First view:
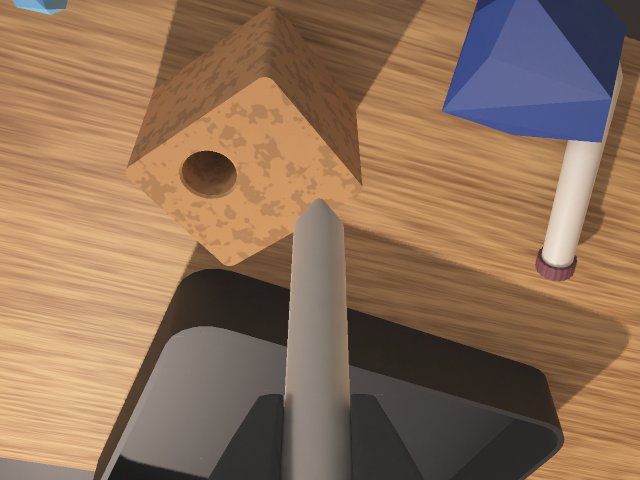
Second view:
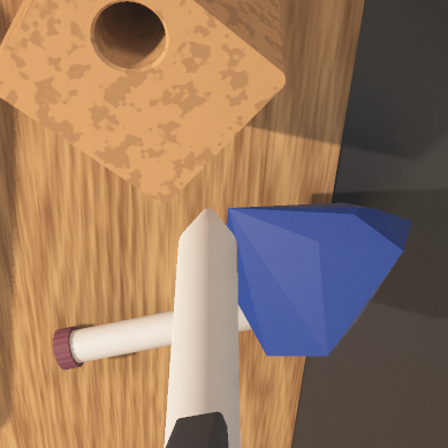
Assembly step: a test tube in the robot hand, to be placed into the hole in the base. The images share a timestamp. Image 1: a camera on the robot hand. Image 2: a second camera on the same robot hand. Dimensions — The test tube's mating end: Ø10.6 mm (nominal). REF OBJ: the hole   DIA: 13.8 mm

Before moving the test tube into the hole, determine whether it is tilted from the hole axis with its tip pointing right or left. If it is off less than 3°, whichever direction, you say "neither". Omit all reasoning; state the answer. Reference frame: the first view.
neither

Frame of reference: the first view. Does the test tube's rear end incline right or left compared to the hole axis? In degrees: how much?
left, 1°

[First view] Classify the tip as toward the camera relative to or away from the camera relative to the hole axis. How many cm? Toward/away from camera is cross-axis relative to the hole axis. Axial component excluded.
toward, 1.3 cm

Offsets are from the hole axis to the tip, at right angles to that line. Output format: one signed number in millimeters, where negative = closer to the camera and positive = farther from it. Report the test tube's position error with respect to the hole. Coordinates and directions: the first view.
-13

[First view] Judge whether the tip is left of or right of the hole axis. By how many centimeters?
right, 2.6 cm

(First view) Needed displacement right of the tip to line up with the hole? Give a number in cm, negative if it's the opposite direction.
-2.6

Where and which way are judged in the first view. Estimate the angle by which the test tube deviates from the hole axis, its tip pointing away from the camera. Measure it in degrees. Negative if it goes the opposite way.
1

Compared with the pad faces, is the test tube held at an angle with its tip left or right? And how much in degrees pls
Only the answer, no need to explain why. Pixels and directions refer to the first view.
0°
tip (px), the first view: (319, 203)
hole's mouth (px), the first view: (209, 175)
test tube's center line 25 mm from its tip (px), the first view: (318, 281)
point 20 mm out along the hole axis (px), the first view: (199, 225)
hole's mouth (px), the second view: (129, 37)
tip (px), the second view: (208, 214)
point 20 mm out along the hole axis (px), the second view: (117, 89)
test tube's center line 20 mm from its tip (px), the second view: (206, 284)
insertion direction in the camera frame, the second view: [0.02, -0.65, 0.76]
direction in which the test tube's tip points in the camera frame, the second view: [0.00, -0.64, 0.77]
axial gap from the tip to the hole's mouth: 2.3 cm
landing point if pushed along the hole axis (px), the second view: (212, 147)
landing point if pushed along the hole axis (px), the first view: (318, 144)

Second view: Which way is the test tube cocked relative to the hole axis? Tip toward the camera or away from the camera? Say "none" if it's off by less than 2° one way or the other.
none
